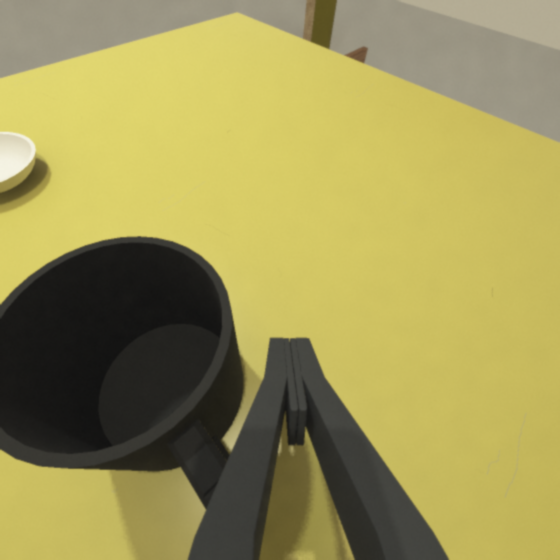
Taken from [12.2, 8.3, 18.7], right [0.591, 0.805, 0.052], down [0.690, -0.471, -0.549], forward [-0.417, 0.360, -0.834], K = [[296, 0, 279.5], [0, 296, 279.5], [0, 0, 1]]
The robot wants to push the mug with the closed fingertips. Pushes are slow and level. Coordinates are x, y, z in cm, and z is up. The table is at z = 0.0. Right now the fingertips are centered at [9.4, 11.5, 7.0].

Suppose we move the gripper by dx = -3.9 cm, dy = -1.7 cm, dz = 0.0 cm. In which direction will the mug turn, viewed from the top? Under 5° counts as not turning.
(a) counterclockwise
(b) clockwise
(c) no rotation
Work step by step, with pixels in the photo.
The push goes from [288, 352] to [205, 303].
In the photo, it goes mostly left.
The center of mass is at [159, 377]. Projected to the push's height, it's at [135, 354].
The push's line passes above the center of mass.
Pushing left, above the center of mass, turns it counterclockwise.
Answer: a
